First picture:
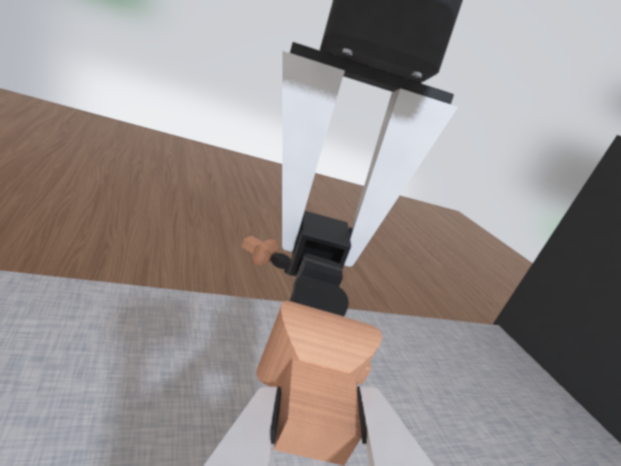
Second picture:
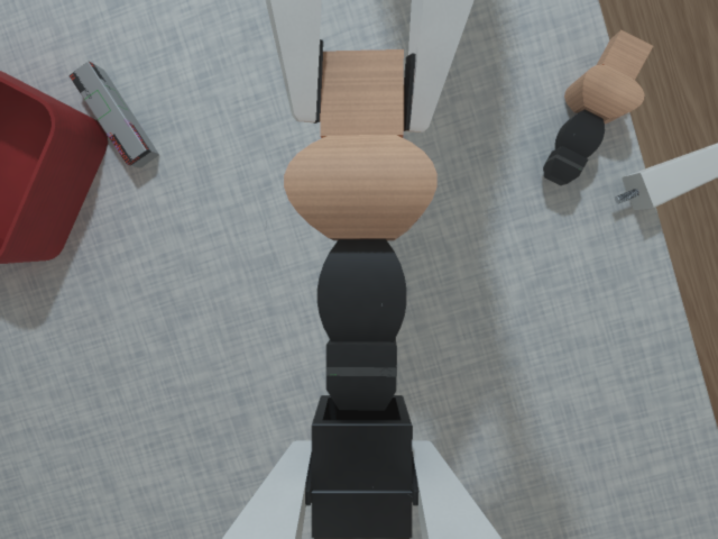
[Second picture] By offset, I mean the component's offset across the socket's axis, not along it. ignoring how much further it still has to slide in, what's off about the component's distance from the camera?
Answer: it's too far
